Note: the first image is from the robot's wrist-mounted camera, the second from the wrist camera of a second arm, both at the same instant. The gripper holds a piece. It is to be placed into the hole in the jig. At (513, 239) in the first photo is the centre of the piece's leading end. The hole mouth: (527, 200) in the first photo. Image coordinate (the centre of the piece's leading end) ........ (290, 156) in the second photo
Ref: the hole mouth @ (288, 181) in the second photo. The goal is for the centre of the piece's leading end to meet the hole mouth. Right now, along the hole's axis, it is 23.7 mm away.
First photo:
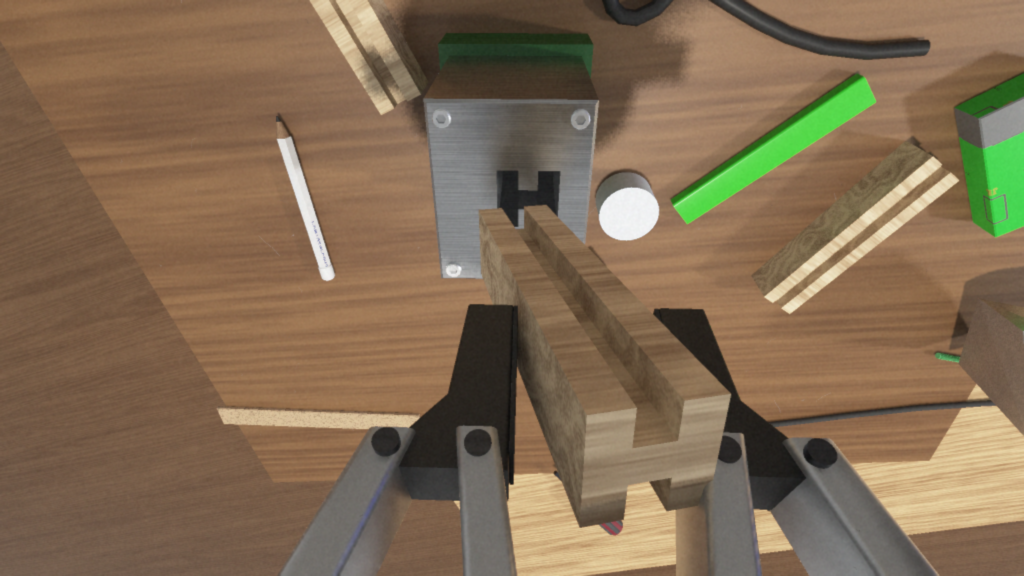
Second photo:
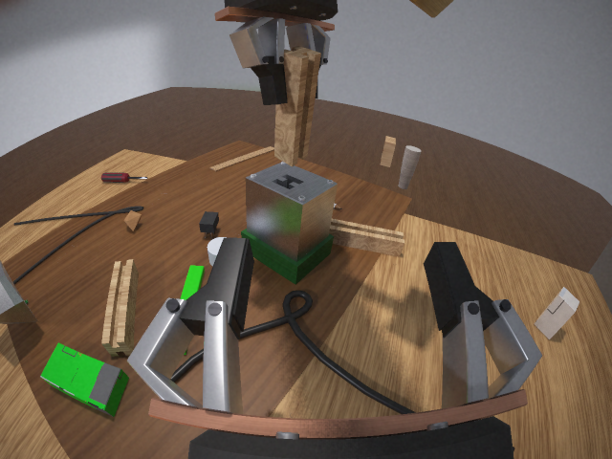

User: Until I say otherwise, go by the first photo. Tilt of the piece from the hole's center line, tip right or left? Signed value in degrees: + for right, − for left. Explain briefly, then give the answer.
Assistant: Tip at (513, 239)
50 mm back along its center line: (557, 311)
If it were straight, that would be at (507, 346)
The difference has a component of 48.8 px right
At about 4.27 px/mm, that's 48.8 / 4.27 = 11.4 mm
Its rear end leans asin(11.4 / 50) = 13° that way, so its tip points left
Answer: -13
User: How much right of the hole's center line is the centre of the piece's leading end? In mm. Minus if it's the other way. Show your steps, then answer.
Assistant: Tip at (513, 239), hole at (527, 200)
Gap along the axis ≈ 23.7 mm
Pushed straight in, it lands at (514, 206)
Its miss has a component of 12.8 px left
Scale that way ≈ 2.83 px/mm
Offset = 12.8 / 2.83 = 4.5 mm
Answer: -4.5
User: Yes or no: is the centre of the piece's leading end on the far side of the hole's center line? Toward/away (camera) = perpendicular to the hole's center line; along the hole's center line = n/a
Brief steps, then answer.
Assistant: The first photo: tip at (513, 239), hole at (527, 200)
The second photo: tip at (290, 156), hole at (288, 181)
Let g be the gap along the axis, d the offset away from the first photo's camera, and s the offset to the right in the first photo
s ≈ -4.5 mm
In the first photo it looks 12.5 mm out along the axis: 0.44 g + 0.9 d + 0.03 s = 12.5
In the second photo it looks 23.4 mm out along the axis: 0.89 g + 0.29 d - 0.36 s = 23.4
Solving: g = 23.7 mm, d = 2.5 mm
Answer: yes
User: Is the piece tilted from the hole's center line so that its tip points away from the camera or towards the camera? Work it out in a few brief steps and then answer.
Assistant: Tip at (513, 239)
50 mm back along its center line: (557, 311)
If it were straight, that would be at (507, 346)
The difference has a component of 30.2 px towards the camera
At about 3.27 px/mm, that's 30.2 / 3.27 = 9.2 mm
Its rear end leans asin(9.2 / 50) = 11° that way, so its tip points away from the camera
Answer: away
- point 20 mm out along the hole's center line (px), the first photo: (527, 227)
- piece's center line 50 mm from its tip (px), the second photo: (294, 108)
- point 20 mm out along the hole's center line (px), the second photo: (289, 161)
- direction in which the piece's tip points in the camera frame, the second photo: [-0.09, 0.58, 0.81]
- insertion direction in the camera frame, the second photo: [-0.09, 0.80, 0.60]
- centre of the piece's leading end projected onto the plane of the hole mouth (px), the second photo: (289, 179)
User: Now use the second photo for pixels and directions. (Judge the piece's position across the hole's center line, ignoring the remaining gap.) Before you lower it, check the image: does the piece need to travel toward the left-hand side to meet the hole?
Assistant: Yes
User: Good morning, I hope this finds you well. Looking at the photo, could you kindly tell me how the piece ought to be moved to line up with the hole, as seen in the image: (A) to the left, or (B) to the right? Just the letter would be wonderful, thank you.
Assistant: A
